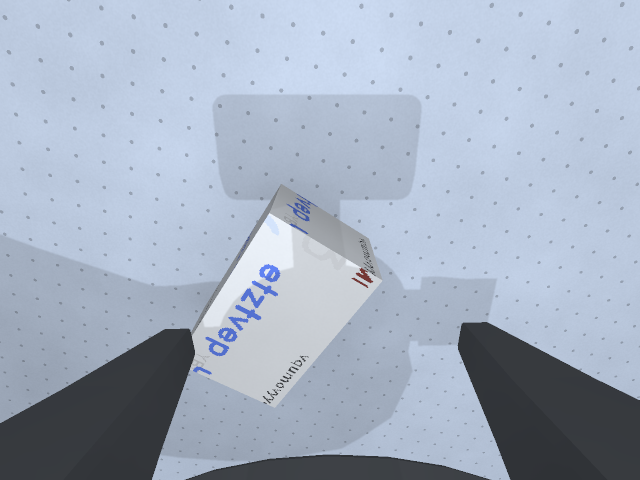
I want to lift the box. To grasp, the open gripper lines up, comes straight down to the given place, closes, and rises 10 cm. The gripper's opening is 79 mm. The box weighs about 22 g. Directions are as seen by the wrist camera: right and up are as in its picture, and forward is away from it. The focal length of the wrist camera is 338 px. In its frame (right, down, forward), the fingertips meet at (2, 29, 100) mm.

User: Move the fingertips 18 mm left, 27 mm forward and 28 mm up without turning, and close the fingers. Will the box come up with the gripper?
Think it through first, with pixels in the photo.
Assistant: Open fingertips: (170, 245) and (381, 240)
Their height above the table: 7 mm
Way in: clear.
The fingers overlap it by 25 mm from their tips.
Width at the pads: 51 mm
Once gripped, the pads press on it about 10° from head-on.
Weight: about 22 g
Center of mass: (278, 296), 21 mm horizontally from the middle of where it's gripped
The pads can hold that.
Answer: Yes.
